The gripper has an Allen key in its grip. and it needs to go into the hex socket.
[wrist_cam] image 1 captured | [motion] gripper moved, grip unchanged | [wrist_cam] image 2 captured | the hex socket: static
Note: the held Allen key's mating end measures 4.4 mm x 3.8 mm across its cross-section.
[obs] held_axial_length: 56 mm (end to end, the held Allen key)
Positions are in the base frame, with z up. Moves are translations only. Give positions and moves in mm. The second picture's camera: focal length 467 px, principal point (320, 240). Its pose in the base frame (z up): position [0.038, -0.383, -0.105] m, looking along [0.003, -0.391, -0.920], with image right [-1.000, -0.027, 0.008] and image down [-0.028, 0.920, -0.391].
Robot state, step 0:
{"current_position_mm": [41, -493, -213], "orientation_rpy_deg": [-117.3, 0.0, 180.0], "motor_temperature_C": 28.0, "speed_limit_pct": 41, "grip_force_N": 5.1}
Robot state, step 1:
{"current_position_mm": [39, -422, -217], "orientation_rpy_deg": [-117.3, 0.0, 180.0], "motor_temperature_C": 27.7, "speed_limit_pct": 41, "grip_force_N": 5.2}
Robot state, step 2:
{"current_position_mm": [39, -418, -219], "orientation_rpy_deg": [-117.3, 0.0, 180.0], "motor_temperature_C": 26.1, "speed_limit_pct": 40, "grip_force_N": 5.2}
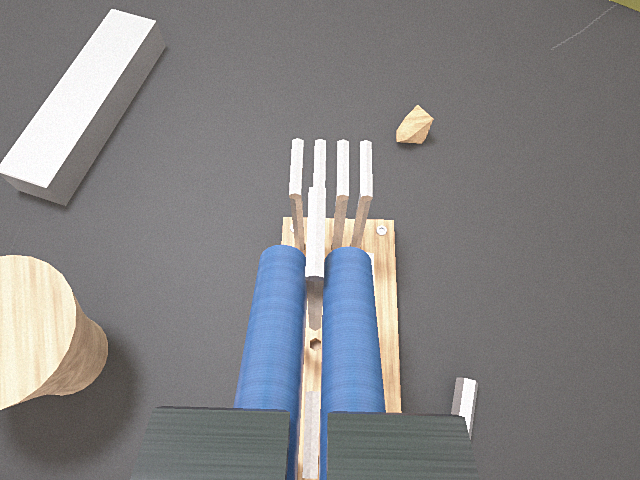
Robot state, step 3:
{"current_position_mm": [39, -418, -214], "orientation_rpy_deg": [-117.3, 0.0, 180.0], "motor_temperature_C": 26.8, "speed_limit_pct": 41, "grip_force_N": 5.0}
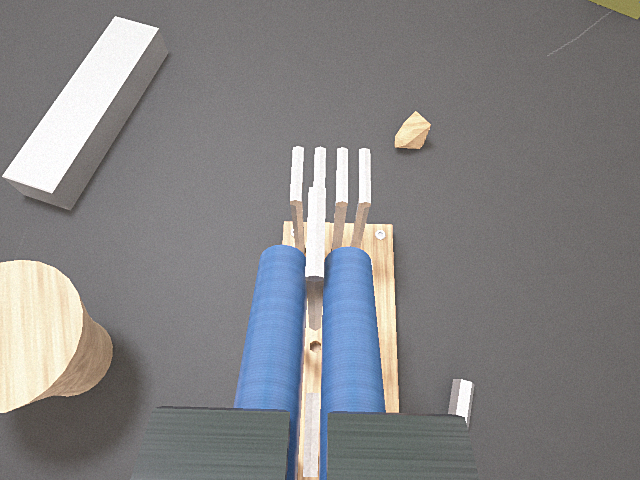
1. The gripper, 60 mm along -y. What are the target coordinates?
[39, -478, -214]
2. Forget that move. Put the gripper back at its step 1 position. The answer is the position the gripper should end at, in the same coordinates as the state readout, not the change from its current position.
[39, -422, -217]
